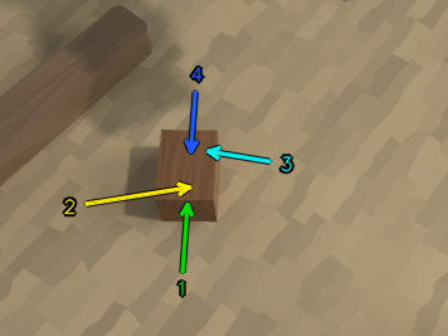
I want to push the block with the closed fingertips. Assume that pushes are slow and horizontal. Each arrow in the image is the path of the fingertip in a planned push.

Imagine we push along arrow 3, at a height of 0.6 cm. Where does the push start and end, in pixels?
From (269, 161) to (208, 151)

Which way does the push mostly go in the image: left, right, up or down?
left

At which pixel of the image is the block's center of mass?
(189, 176)

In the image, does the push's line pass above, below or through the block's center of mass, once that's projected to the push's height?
Above it

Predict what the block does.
It slides, and turns counterclockwise by about 30° (seen from above).
